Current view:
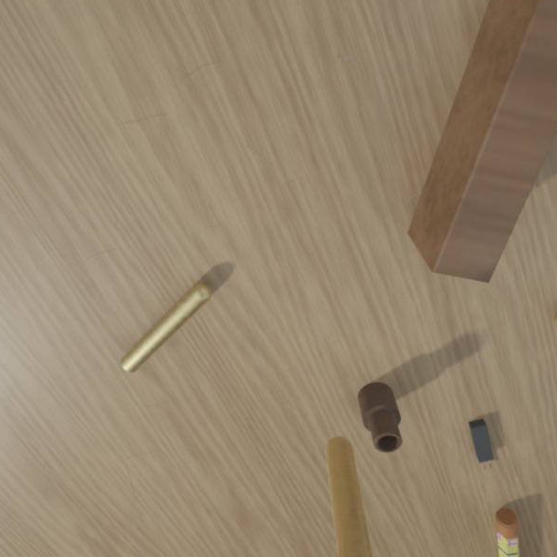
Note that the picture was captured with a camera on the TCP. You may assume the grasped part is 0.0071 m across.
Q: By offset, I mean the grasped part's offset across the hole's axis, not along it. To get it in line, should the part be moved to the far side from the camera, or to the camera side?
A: To the far side from the camera, 37 mm.

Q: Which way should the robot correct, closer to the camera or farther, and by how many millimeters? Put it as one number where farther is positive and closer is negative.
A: +37 mm

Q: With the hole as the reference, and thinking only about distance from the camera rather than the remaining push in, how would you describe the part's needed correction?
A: Further from the camera

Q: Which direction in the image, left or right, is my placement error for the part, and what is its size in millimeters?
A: Left, 15 mm

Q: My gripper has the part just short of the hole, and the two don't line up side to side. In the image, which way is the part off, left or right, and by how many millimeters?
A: Left, 15 mm

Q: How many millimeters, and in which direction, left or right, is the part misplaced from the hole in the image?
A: 15 mm, left
